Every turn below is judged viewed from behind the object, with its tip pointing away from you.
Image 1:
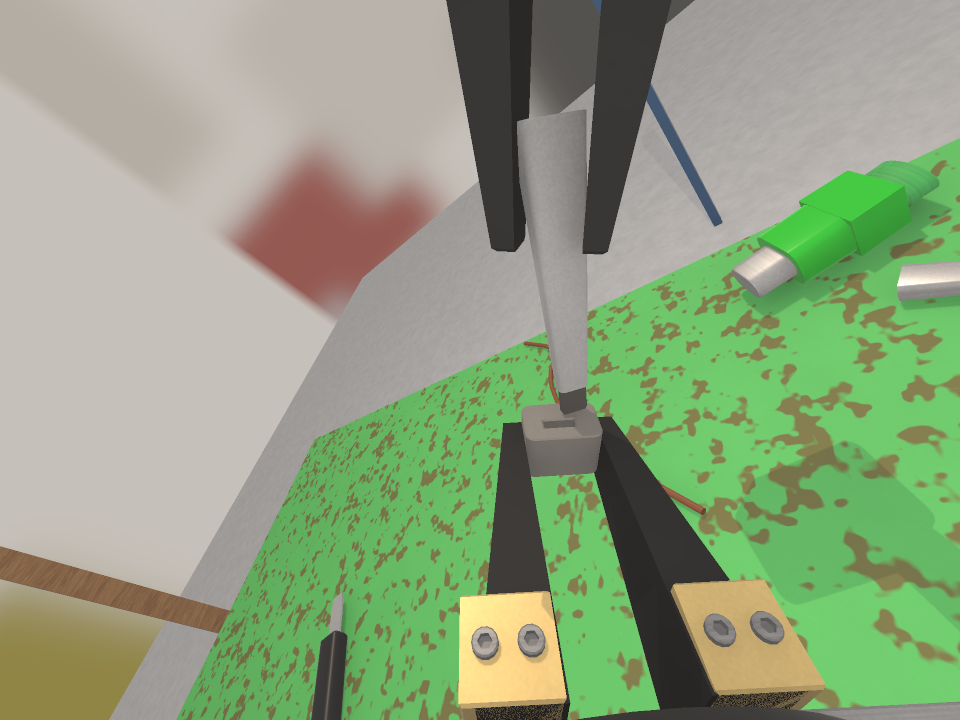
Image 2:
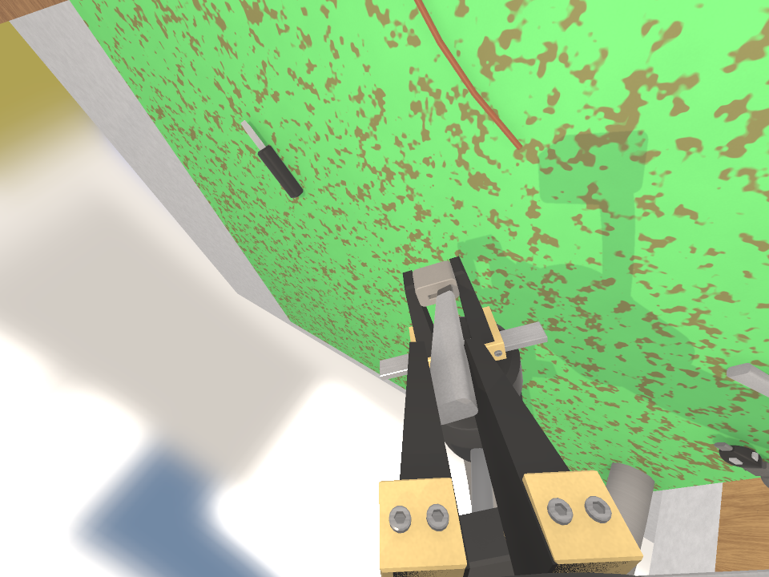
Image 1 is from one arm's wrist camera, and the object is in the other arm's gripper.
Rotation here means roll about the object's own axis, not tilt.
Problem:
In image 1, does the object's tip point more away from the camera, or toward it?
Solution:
away
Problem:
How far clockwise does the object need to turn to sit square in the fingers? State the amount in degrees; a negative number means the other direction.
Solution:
+31.1
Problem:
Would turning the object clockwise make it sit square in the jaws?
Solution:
yes
